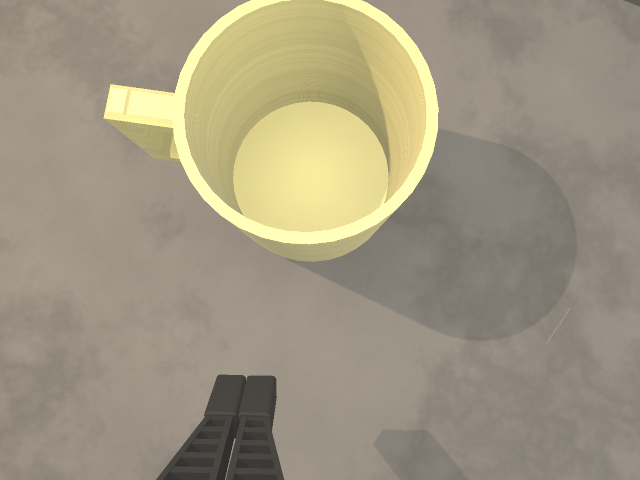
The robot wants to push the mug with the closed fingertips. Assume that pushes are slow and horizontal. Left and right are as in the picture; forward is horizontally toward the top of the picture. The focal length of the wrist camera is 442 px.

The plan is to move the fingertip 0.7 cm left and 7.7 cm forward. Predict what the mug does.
It slides, and turns clockwise by about 15° (seen from above).

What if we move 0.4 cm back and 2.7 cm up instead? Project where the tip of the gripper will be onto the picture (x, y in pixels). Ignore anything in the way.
(228, 425)

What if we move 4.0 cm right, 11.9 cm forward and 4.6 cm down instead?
(358, 87)

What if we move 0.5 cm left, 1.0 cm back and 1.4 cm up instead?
(220, 436)

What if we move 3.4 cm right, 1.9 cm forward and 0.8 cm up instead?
(357, 327)

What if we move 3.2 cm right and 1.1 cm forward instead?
(351, 350)
